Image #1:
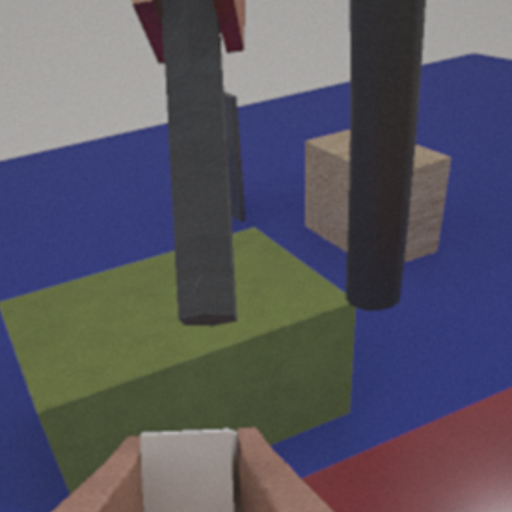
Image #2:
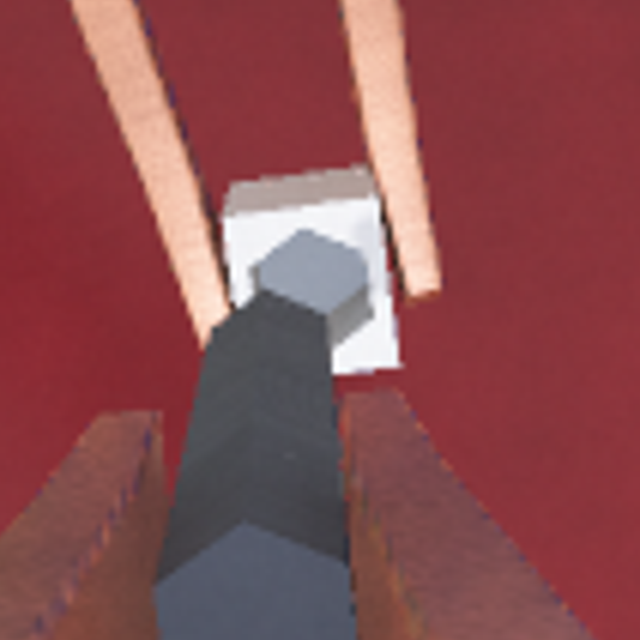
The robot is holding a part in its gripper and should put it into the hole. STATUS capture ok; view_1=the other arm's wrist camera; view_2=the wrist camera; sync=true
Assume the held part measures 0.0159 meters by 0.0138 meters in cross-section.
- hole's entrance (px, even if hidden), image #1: (193,433)
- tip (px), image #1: (208,320)
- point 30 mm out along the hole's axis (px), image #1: (188,313)
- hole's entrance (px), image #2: (311,293)
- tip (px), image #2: (272,354)
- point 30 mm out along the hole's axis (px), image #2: (311,347)
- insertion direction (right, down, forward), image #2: [-0.02, -0.23, 0.97]
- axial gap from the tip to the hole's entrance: 28 mm
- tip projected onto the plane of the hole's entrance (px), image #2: (276,303)
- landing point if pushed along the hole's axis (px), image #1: (212,432)
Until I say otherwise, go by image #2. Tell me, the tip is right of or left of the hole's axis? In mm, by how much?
left, 5 mm
